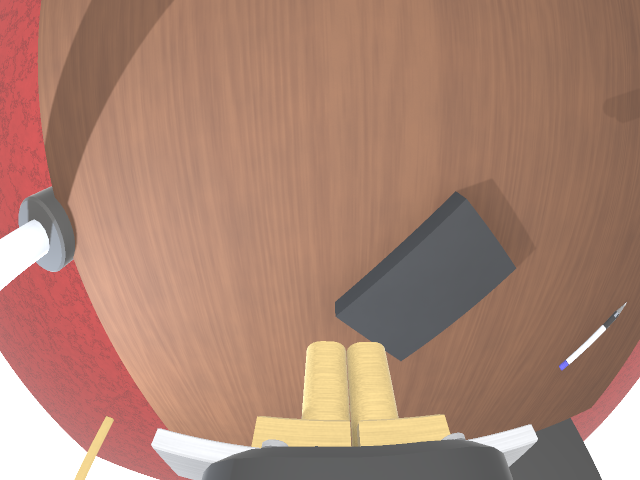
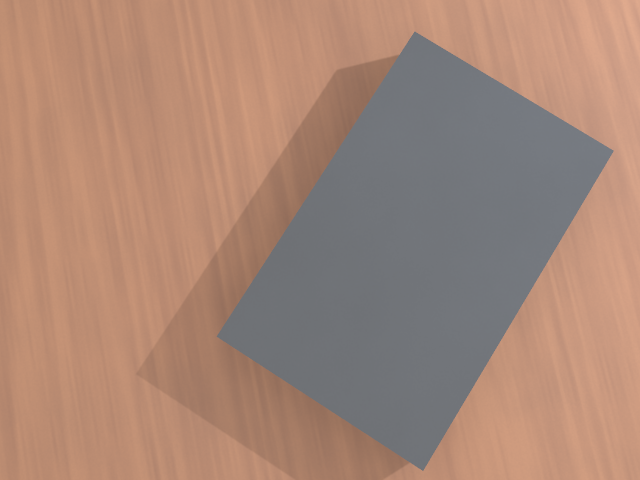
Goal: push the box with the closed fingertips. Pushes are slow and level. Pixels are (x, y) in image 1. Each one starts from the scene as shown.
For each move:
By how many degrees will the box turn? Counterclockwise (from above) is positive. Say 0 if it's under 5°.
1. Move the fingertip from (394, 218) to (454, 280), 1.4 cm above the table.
-34
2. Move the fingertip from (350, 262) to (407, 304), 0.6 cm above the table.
28
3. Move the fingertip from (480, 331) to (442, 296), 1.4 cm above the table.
0
